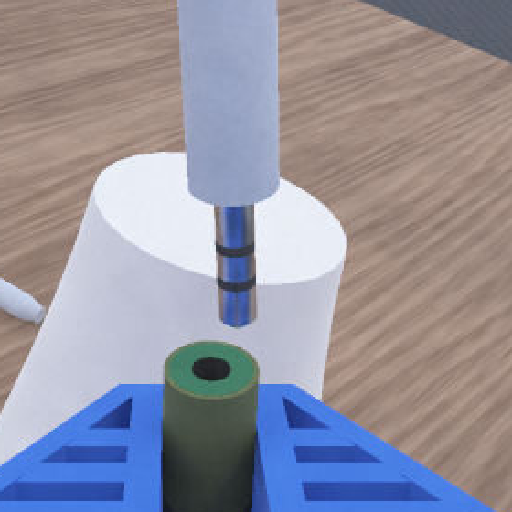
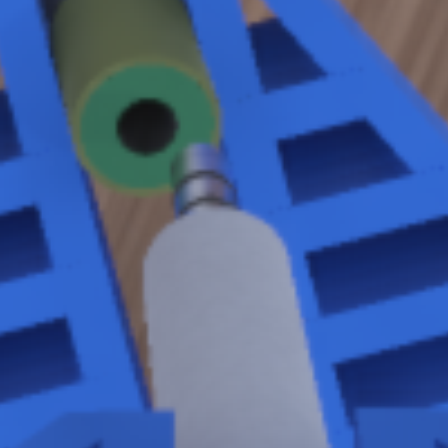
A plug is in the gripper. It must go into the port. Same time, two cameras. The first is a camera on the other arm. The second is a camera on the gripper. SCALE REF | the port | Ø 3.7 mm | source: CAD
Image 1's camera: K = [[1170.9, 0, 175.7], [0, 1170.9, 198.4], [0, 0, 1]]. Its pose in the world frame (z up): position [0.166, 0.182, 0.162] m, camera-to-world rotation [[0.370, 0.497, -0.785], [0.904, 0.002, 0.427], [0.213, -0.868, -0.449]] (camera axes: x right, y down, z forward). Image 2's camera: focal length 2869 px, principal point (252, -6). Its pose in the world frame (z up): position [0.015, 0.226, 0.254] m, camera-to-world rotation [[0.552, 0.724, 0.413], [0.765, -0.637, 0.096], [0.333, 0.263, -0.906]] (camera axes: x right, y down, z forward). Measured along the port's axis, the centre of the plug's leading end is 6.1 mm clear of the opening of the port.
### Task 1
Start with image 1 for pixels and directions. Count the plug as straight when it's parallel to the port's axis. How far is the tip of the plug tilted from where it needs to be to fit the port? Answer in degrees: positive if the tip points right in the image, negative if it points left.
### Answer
+4°

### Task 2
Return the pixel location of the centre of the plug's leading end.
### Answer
(237, 320)

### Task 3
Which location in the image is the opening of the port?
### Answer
(211, 369)

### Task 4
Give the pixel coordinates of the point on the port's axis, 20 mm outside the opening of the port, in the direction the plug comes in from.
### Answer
(217, 182)

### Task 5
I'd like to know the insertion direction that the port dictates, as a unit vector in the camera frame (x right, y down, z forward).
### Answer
[-0.01, 0.88, 0.48]

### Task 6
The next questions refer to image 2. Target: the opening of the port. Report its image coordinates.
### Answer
(147, 126)

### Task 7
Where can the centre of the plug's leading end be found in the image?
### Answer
(199, 167)

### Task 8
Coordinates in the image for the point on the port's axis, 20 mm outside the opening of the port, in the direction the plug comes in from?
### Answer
(189, 273)

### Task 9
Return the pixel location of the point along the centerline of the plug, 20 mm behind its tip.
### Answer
(224, 327)

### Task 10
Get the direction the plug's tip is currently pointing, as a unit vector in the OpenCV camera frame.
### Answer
[-0.08, -0.35, 0.93]

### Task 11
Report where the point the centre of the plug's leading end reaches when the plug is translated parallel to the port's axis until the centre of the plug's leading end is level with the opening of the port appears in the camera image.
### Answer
(186, 126)

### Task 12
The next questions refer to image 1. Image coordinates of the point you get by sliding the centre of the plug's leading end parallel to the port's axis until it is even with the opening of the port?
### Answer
(235, 373)
